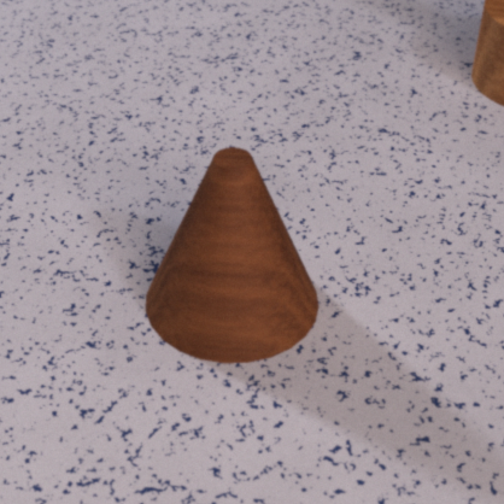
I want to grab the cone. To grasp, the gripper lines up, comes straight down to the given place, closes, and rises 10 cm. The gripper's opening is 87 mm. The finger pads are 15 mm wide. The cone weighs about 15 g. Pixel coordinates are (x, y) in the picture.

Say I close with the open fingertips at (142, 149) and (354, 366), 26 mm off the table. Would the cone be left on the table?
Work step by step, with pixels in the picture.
Way in: clear.
The fingers overlap it by 16 mm from their tips.
Width at the pads: 20 mm
Once gripped, the pads press on it about 20° from head-on.
Weight: about 15 g
Center of mass: (231, 260), 3 mm horizontally from the middle of where it's gripped
The pads can hold that.
Answer: No.
